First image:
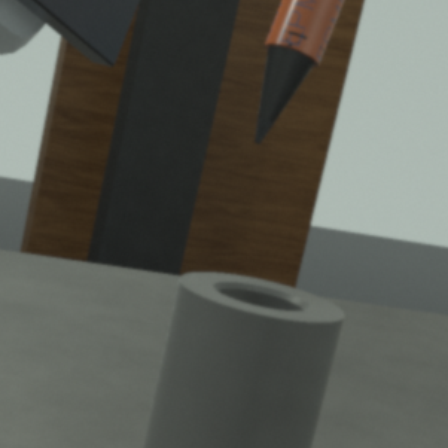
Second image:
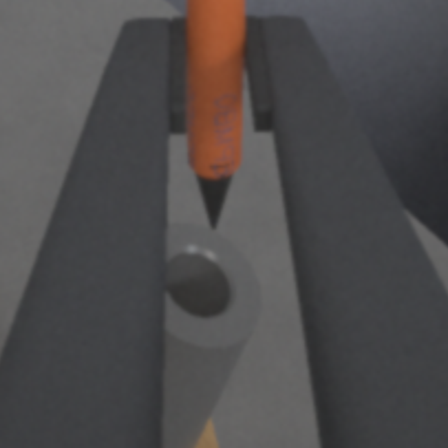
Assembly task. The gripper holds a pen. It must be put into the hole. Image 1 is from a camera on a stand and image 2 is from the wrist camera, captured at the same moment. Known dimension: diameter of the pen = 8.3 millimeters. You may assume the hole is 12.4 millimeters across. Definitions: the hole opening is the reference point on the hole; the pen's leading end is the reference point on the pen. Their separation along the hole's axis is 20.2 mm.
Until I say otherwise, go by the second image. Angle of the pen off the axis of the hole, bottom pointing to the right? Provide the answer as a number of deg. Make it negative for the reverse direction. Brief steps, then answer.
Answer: Bottom at (213, 227)
30 mm back along its center line: (215, 65)
If it were straight, that would be at (282, 74)
The difference has a component of 64.4 px to the left
At about 7.03 px/mm, that's 64.4 / 7.03 = 9.2 mm
Its top leans asin(9.2 / 30) = 18° that way, so its bottom points to the right
=> 18
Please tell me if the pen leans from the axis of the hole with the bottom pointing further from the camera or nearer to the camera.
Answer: Further
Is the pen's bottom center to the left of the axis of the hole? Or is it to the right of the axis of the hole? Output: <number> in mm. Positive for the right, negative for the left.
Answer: -1.3
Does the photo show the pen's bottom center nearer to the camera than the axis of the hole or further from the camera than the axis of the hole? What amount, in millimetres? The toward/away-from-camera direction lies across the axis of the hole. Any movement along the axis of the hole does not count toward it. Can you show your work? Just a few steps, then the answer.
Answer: The second image: bottom at (213, 227), hole at (198, 280)
The first image: bottom at (257, 142), hole at (261, 296)
Let g be the gap along the axis, d the offset away from the second image's camera, and s the offset to the right in the second image
s ≈ -1.3 mm
In the second image it looks 7.3 mm out along the axis: 0.69 g + 0.72 d = 7.3
In the first image it looks 21.3 mm out along the axis: 0.98 g - 0.15 d - 0.14 s = 21.3
Solving: g = 20.1 mm, d = -9.2 mm
=> Nearer, 9.2 mm
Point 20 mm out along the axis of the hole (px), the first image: (293, 158)
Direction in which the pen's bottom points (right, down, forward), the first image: [-0.37, 0.93, -0.03]
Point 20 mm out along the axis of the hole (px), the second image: (237, 195)
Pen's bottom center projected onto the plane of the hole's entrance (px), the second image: (173, 318)
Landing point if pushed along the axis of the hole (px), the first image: (226, 277)
